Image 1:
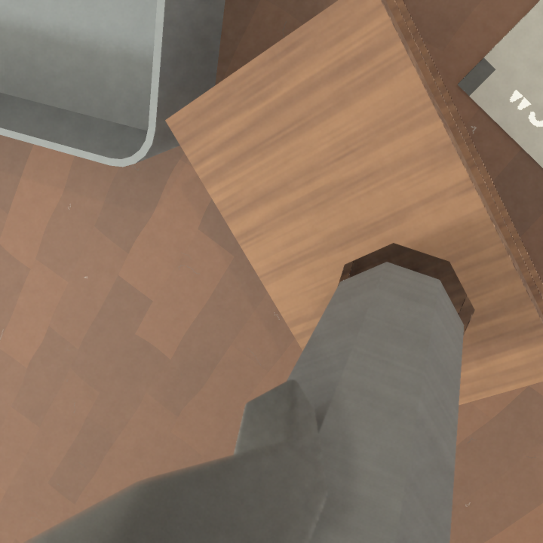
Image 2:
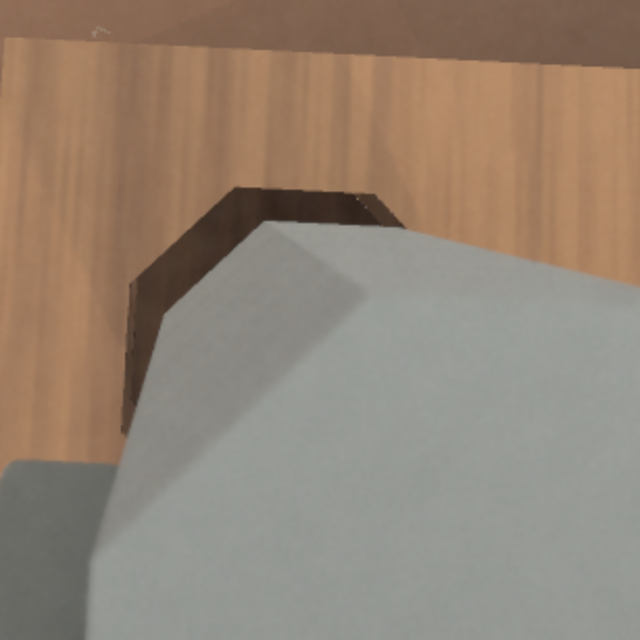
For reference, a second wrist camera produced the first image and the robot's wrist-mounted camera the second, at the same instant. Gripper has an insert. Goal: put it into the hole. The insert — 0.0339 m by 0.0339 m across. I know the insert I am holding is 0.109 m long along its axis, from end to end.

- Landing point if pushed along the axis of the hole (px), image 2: (315, 376)
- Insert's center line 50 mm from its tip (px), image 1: (357, 443)
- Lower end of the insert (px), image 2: (325, 392)
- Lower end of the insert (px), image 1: (392, 324)
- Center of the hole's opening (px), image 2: (298, 366)
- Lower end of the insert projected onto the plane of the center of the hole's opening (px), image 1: (399, 303)
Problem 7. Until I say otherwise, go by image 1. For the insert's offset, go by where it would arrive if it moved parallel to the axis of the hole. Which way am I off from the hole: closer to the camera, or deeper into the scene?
Closer to the camera.
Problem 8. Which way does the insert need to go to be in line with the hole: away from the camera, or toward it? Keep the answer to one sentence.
It needs to go away from the camera.
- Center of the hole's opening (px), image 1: (399, 310)
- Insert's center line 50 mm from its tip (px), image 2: (377, 483)
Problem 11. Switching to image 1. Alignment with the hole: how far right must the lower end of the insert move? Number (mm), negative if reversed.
0.6
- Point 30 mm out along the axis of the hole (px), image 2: (319, 403)
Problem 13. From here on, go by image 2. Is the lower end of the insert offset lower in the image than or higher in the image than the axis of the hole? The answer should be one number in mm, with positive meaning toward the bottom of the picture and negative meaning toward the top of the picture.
1.1
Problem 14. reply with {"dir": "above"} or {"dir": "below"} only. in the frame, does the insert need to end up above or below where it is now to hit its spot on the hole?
{"dir": "above"}
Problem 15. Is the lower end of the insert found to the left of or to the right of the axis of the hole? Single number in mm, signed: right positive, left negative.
1.9
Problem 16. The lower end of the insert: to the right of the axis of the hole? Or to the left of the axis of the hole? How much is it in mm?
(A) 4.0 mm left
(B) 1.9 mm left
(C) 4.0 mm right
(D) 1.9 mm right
D
